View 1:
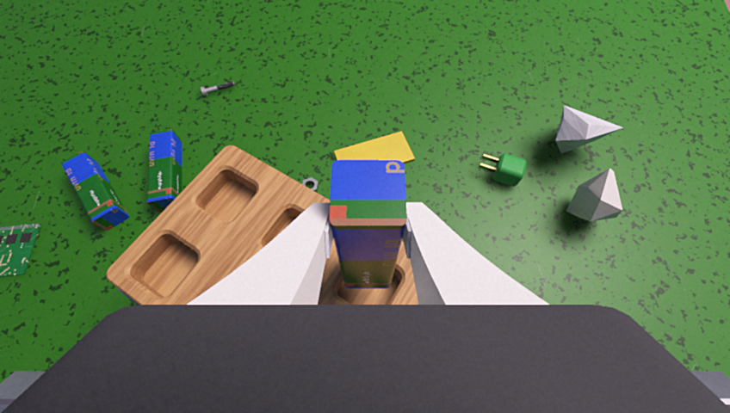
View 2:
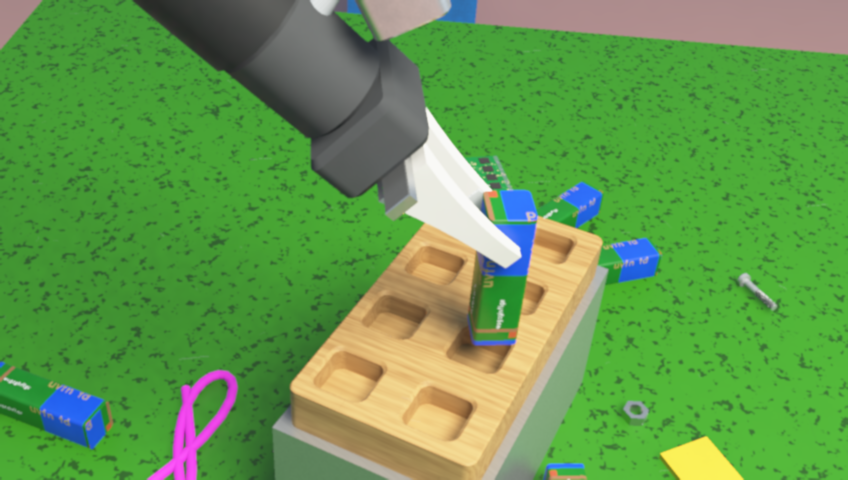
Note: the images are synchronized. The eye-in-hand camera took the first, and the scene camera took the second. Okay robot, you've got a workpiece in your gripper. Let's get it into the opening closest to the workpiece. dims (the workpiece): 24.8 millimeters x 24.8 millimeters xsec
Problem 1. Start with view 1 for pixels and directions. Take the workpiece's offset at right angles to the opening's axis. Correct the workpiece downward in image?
Yes

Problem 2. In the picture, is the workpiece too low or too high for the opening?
It's too high in the picture.

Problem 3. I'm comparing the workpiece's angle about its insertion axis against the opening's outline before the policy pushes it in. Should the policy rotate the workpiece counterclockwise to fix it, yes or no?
No.
